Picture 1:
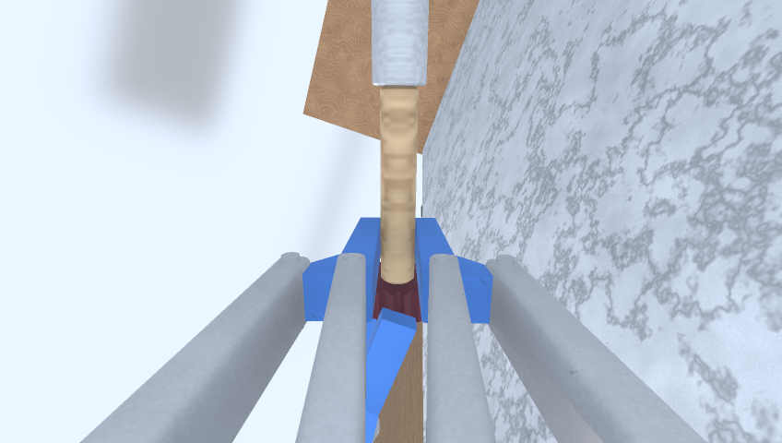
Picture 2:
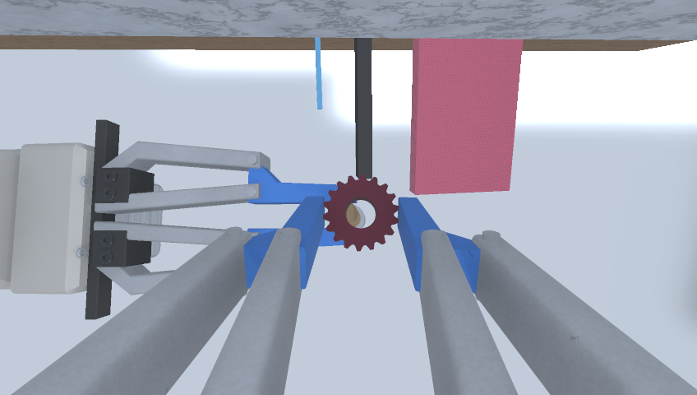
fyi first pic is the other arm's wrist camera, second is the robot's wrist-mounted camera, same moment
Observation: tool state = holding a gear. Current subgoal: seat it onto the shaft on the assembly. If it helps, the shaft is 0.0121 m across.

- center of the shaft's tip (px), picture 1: (397, 278)
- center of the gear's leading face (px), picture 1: (396, 275)
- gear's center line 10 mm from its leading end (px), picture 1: (396, 298)
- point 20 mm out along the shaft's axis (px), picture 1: (396, 326)
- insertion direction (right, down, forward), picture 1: [0.00, -0.95, -0.30]
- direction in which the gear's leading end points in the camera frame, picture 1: [-0.03, -0.95, -0.32]
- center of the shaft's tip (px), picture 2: (343, 213)
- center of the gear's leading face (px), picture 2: (360, 214)
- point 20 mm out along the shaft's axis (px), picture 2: (339, 211)
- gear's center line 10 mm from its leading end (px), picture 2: (360, 212)
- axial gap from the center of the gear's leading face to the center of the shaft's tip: 2.5 mm
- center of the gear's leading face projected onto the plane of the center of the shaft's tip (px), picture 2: (360, 214)
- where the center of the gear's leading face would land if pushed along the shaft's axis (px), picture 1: (396, 269)
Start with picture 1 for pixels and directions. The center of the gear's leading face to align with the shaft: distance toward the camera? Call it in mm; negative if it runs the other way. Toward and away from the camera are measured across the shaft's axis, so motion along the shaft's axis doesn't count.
7.6
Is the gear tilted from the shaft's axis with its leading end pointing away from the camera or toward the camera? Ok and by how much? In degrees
toward, 1°
